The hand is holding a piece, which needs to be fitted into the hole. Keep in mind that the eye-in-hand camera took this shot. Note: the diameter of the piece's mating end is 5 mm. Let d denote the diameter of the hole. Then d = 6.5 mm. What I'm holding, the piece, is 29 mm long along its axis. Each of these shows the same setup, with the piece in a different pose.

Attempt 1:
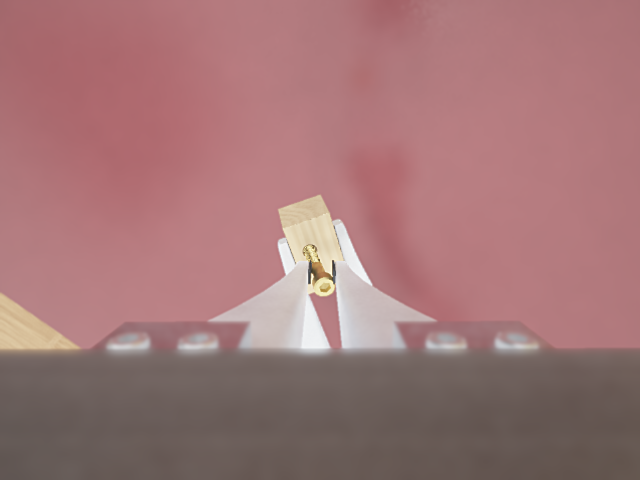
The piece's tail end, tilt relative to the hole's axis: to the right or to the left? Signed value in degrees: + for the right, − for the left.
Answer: 2.4
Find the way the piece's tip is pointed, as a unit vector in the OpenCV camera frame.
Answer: [-0.22, -0.42, 0.88]

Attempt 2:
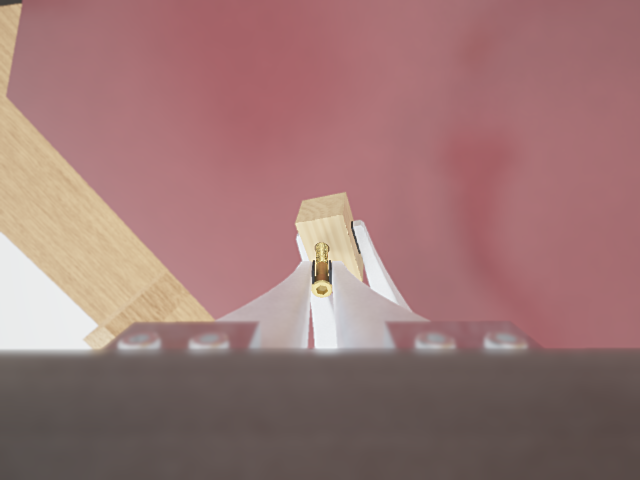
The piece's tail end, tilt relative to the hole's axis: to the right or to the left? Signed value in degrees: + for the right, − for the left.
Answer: 5.8
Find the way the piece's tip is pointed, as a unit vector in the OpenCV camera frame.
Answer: [0.00, -0.50, 0.87]

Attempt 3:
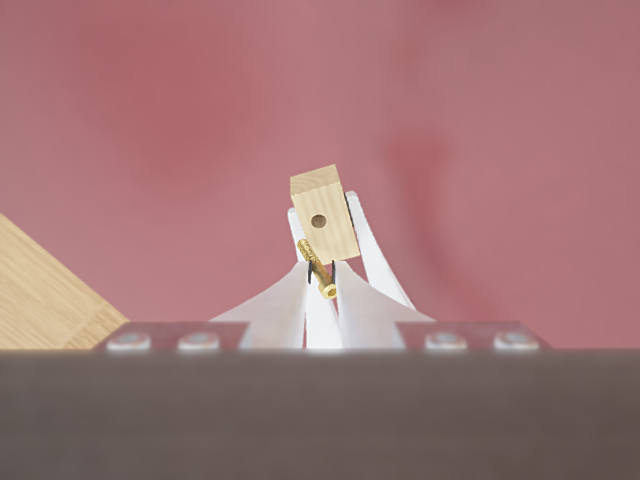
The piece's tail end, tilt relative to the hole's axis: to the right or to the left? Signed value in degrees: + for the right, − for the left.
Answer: 19.4
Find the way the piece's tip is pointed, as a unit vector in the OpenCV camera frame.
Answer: [-0.41, -0.60, 0.69]

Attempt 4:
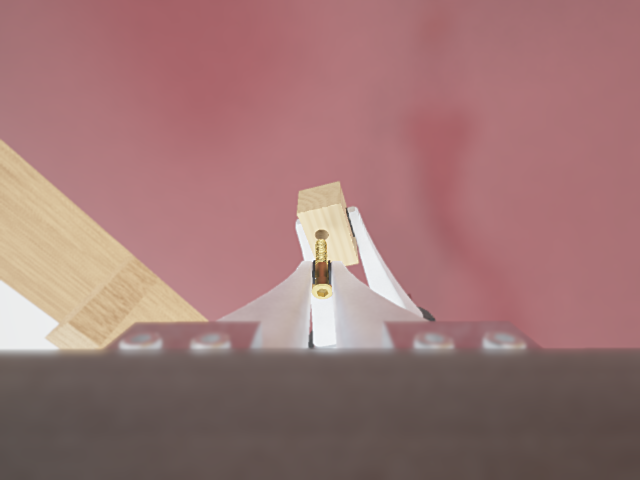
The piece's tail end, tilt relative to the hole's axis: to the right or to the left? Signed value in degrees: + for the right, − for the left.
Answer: 1.1
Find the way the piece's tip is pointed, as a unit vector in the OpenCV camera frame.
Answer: [-0.02, -0.59, 0.81]

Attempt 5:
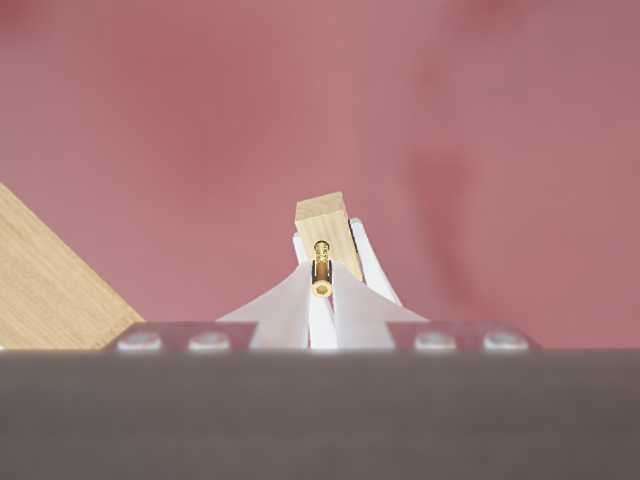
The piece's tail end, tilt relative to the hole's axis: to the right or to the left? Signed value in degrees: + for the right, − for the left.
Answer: 0.0
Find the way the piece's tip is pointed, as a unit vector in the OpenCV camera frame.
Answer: [0.00, -0.50, 0.87]

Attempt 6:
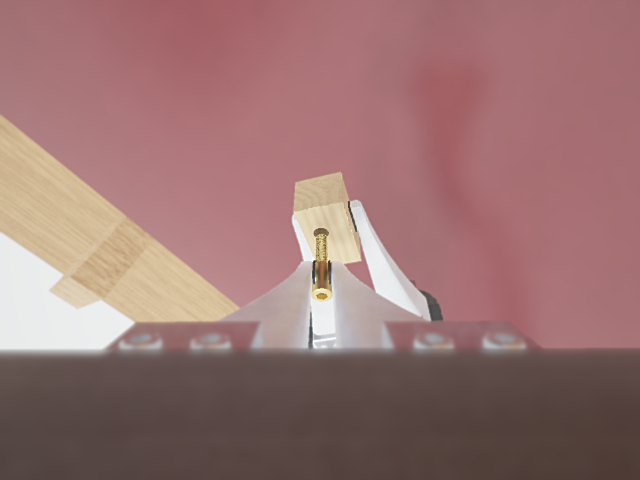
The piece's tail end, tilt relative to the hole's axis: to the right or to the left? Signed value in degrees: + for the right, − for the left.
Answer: 0.0
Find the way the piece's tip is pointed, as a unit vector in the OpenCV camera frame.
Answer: [0.00, -0.72, 0.70]

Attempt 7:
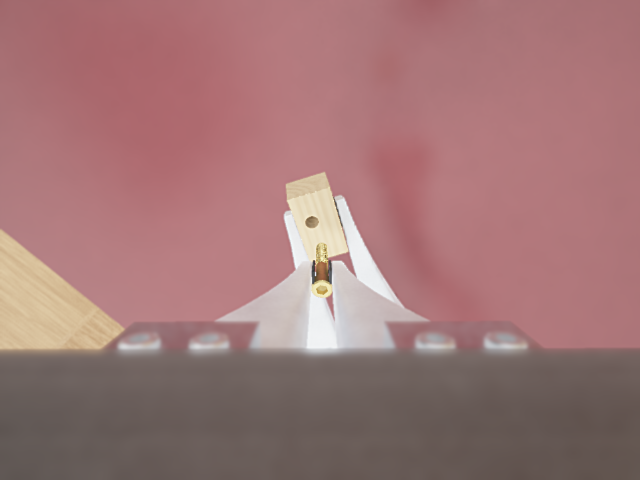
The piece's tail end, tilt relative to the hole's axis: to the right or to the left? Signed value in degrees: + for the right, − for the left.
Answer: -6.3
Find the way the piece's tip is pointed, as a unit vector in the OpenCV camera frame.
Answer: [0.00, -0.50, 0.87]

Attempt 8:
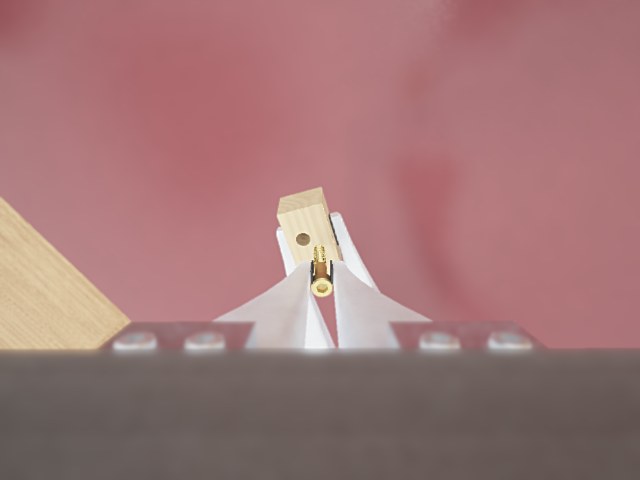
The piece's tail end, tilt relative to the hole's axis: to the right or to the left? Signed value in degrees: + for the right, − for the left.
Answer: 1.6
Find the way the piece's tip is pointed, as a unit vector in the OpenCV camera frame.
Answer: [-0.04, -0.44, 0.90]
